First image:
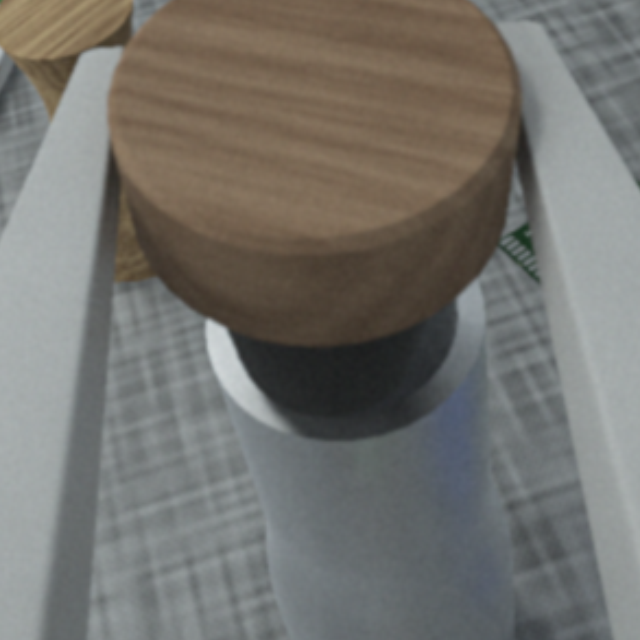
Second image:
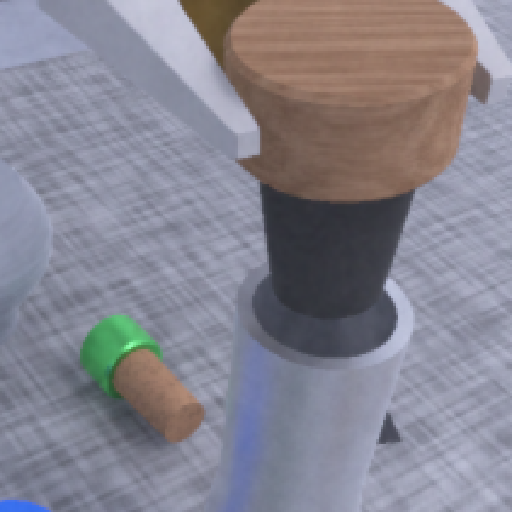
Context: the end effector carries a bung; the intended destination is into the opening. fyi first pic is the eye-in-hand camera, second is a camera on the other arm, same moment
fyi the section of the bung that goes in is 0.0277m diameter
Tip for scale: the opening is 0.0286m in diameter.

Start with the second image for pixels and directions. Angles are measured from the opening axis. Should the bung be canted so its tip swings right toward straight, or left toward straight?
Left
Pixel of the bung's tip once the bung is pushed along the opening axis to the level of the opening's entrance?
(325, 292)
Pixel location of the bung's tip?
(327, 282)
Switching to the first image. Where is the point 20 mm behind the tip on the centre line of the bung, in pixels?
(320, 234)
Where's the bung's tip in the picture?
(326, 333)
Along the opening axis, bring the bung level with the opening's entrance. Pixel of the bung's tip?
(329, 344)
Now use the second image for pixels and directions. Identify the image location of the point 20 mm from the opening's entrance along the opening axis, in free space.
(344, 214)
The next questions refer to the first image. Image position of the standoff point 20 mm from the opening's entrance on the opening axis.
(323, 211)
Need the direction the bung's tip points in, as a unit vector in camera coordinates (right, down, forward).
[0.08, 0.69, 0.72]
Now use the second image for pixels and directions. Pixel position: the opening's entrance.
(325, 308)
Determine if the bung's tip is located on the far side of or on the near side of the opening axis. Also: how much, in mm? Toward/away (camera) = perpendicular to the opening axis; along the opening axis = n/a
5 mm to the far side
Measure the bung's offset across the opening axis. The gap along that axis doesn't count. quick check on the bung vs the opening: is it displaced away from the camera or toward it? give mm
away from the camera, 5 mm
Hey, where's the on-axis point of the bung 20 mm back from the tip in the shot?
(336, 185)
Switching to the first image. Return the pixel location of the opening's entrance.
(342, 313)
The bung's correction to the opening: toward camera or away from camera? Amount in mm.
Away from camera, 4 mm.
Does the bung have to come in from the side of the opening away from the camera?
No
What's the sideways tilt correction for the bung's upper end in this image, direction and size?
Left, 5°
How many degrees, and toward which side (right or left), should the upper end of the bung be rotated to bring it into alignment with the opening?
5° to the left
